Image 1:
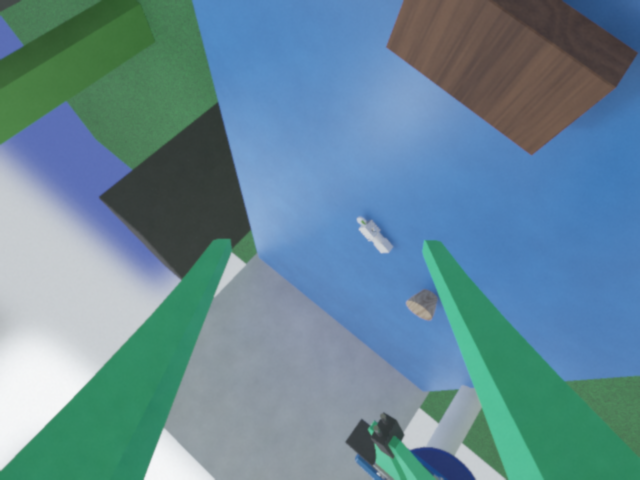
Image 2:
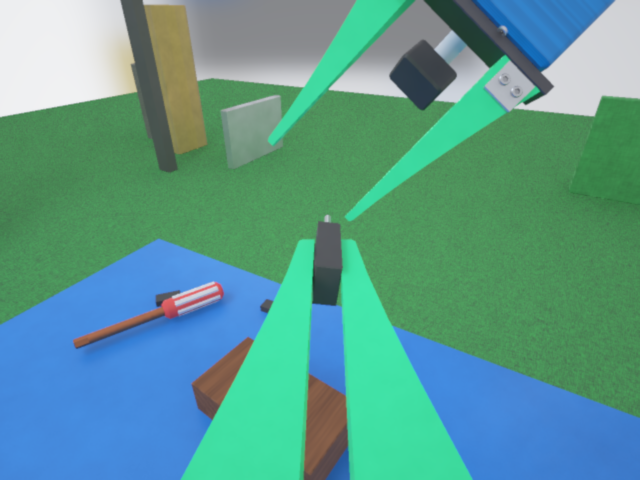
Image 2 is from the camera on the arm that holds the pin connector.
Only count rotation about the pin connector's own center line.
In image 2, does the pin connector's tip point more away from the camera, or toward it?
away

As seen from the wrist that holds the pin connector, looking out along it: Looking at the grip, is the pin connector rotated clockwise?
yes
